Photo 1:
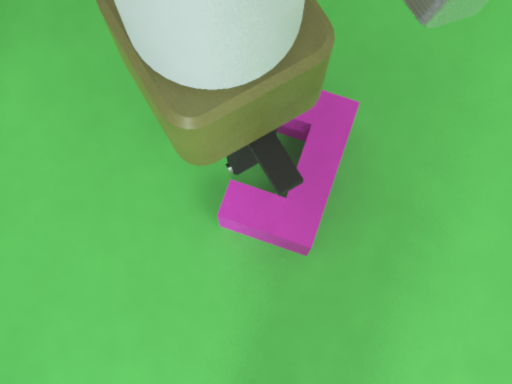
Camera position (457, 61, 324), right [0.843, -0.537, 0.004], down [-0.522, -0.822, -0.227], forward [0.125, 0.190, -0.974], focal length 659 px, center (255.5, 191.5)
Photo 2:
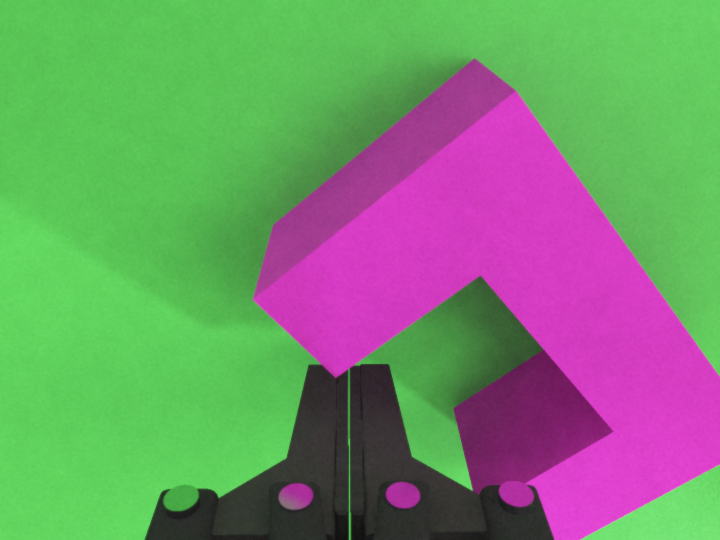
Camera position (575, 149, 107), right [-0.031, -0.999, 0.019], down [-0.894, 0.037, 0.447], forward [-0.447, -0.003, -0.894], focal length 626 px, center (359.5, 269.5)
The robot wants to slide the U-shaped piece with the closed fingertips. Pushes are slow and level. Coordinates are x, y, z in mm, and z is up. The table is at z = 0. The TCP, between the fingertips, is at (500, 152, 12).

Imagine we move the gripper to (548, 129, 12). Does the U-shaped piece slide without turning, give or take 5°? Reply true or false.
false
